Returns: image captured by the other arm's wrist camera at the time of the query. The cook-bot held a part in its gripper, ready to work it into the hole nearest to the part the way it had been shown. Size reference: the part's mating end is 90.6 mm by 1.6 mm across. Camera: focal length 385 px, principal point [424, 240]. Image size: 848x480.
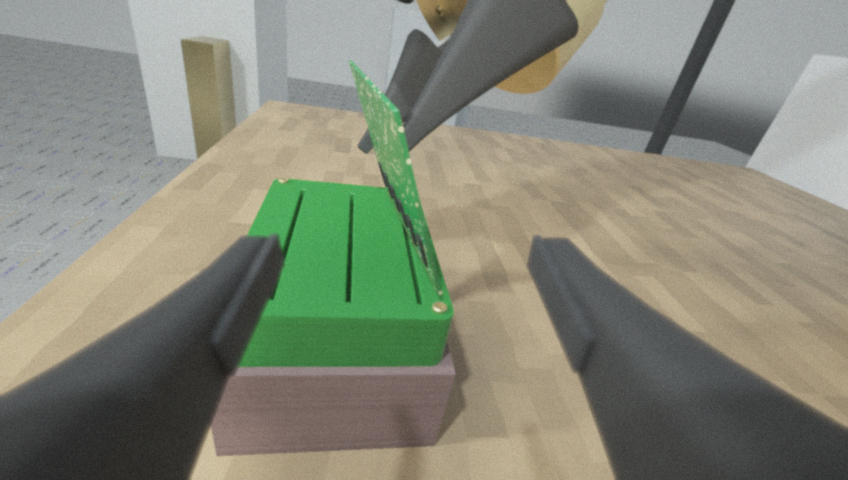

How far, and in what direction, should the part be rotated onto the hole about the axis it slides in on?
9 degrees clockwise

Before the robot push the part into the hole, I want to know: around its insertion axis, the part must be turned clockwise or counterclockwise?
Clockwise

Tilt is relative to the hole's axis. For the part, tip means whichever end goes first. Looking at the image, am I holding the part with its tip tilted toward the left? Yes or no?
No

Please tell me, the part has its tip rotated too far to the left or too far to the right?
Too far to the right.

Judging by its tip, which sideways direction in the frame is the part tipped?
Right

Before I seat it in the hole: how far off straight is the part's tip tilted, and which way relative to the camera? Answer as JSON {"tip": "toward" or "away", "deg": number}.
{"tip": "away", "deg": 7}
